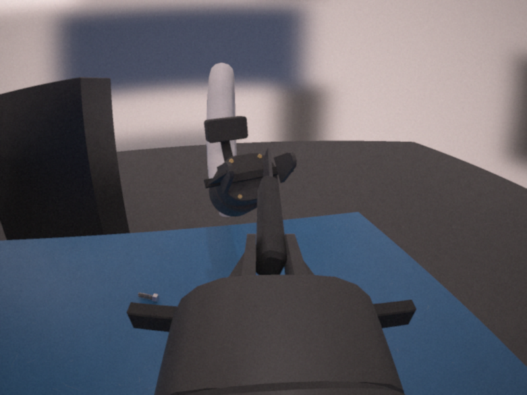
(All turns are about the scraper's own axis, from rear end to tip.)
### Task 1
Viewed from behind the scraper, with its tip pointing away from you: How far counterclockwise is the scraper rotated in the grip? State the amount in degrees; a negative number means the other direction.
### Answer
-17.6
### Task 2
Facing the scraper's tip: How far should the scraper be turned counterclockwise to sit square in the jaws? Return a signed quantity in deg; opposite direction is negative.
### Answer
-17.6
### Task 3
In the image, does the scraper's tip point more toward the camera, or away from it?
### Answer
Away
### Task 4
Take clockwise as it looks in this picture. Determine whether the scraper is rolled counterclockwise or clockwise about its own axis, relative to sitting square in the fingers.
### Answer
Clockwise
